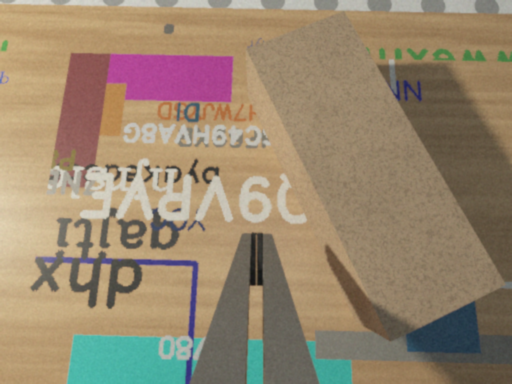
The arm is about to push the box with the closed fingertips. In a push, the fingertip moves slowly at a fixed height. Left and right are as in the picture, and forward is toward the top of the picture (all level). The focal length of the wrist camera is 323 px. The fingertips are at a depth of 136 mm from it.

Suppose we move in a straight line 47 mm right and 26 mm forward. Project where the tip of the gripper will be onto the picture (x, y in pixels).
(363, 180)

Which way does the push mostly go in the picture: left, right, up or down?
right

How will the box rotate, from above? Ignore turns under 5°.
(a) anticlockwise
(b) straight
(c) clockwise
a

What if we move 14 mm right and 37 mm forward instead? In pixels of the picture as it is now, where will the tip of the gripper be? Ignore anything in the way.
(288, 155)

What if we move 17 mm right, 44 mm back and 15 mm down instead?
(296, 344)
